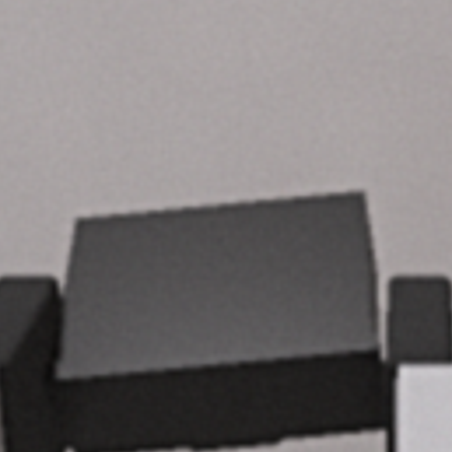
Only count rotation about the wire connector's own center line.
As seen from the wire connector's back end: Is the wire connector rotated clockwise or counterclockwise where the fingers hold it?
Counterclockwise
